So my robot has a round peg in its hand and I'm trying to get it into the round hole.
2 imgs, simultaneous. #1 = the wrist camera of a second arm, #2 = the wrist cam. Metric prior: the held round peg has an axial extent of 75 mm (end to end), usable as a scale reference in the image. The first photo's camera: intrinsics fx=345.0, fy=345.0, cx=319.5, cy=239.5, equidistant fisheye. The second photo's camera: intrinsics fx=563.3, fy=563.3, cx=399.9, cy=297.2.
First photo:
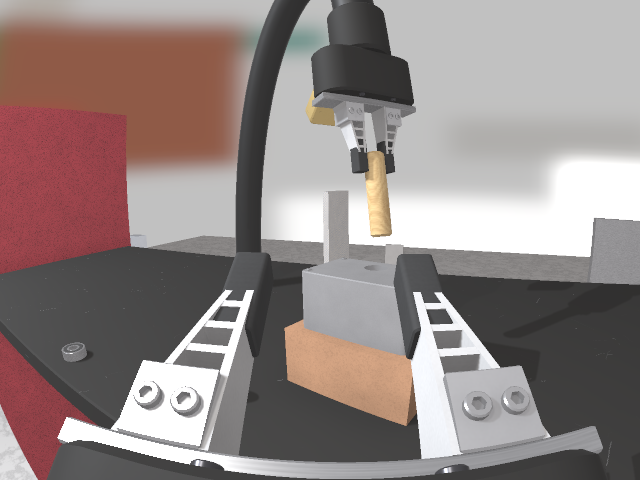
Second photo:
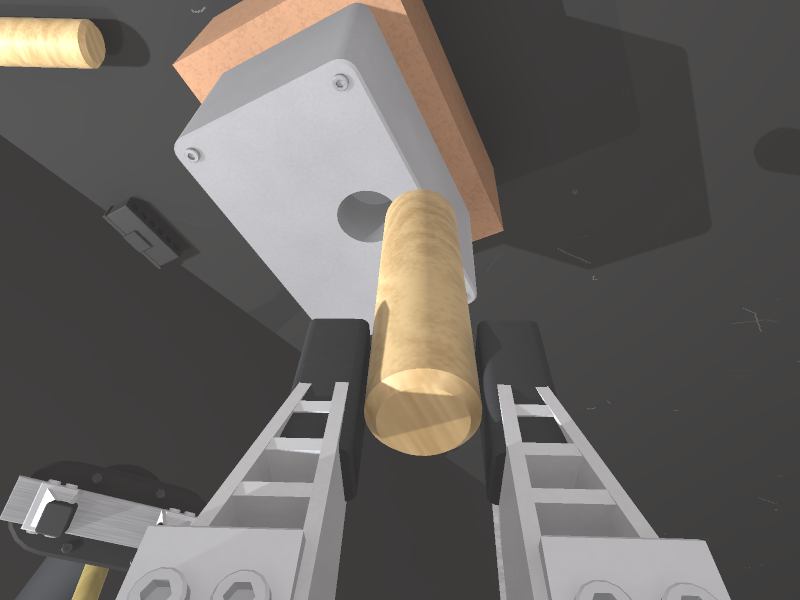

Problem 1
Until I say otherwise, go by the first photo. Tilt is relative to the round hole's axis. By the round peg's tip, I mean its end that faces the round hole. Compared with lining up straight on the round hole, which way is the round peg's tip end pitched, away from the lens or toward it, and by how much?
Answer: Toward the lens, 8.6°
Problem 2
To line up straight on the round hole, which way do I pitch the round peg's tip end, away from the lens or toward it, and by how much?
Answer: Away from the lens, 8.6°
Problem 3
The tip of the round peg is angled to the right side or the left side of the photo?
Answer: It is angled to the right side.
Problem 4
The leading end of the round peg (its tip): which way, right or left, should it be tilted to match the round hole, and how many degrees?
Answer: Left, 5.4°
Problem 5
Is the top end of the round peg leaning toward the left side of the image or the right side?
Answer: Left side
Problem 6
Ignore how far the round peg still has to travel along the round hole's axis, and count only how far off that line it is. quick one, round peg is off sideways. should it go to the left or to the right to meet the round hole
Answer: to the left
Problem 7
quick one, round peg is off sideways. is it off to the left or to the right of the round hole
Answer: to the right
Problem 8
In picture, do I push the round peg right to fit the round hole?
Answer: No
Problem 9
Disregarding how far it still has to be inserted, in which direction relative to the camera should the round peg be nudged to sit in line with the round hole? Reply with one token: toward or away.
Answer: toward
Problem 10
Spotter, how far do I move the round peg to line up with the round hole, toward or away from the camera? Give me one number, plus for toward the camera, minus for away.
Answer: +22.2 mm
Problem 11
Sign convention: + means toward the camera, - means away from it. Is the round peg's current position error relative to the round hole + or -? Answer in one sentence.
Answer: The error is -.
